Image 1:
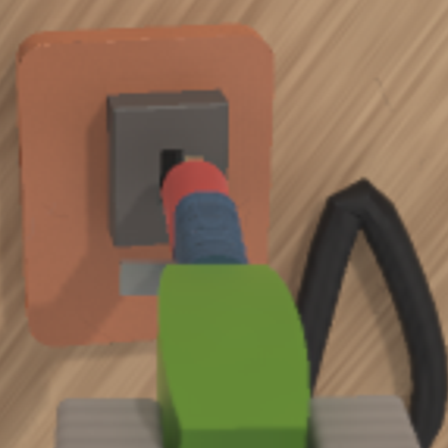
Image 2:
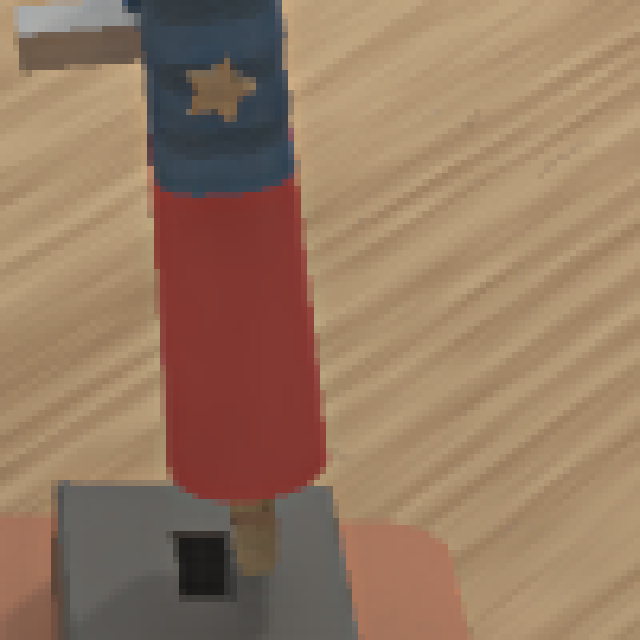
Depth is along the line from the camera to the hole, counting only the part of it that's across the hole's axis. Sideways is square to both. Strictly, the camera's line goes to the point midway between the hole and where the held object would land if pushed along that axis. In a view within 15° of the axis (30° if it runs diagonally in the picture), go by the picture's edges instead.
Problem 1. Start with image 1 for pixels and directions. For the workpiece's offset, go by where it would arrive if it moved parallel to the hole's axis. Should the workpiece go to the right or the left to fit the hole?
It should go to the left.
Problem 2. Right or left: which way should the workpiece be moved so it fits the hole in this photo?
left
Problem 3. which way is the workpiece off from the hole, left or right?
right
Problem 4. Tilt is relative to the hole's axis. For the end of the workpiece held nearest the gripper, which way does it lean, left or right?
left
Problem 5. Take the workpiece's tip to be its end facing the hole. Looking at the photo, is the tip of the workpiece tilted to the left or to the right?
To the right.
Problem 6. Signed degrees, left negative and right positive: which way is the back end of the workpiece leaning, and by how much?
-7°
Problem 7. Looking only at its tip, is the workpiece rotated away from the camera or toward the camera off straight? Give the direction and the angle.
Away from the camera, 3°
